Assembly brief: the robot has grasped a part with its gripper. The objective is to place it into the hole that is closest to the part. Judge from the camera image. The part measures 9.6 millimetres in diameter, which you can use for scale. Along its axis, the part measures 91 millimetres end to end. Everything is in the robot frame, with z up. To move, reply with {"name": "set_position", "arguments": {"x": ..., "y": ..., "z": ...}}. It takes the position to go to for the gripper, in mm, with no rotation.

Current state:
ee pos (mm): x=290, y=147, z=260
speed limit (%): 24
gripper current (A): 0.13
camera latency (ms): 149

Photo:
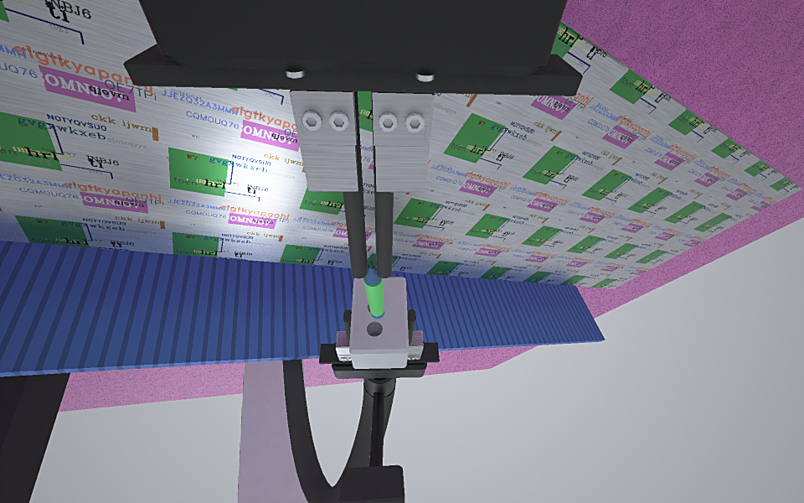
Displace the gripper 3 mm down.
{"name": "set_position", "arguments": {"x": 290, "y": 147, "z": 257}}
